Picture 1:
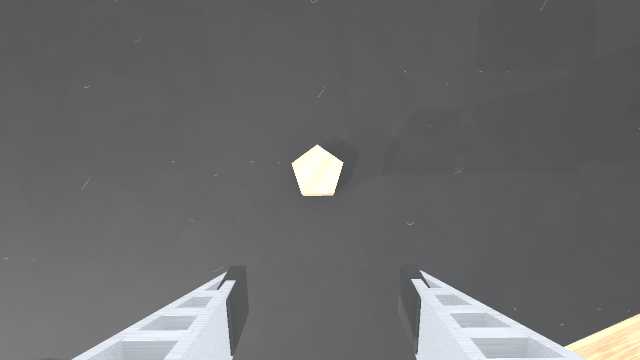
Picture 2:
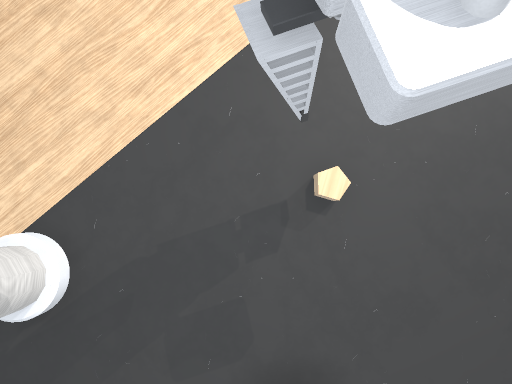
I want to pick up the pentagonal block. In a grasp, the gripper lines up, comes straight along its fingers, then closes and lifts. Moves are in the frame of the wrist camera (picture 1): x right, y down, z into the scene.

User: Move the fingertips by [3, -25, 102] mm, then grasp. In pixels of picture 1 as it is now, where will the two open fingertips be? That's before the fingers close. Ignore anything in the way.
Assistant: [288, 197] and [363, 197]

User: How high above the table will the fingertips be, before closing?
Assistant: 24 mm

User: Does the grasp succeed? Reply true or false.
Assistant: false
